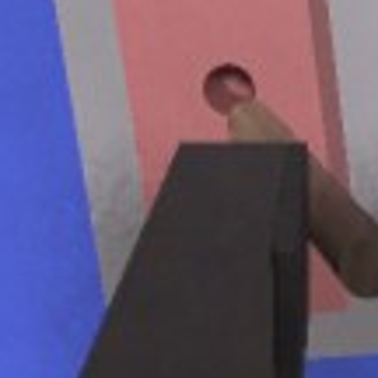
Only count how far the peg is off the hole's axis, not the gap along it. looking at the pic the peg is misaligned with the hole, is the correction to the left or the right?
to the left

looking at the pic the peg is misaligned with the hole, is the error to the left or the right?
to the right

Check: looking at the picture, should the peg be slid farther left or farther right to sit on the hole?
Farther left

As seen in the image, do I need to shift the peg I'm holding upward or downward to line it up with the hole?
upward

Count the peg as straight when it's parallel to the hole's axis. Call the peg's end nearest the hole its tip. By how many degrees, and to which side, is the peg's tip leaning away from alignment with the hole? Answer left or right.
20.3 degrees, left
